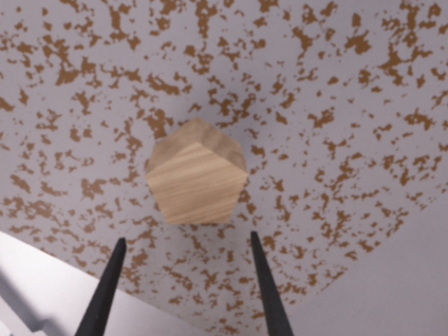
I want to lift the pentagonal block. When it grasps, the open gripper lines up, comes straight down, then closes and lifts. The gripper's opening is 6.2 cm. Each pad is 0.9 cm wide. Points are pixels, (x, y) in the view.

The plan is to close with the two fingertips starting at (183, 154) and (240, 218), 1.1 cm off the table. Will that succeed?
No
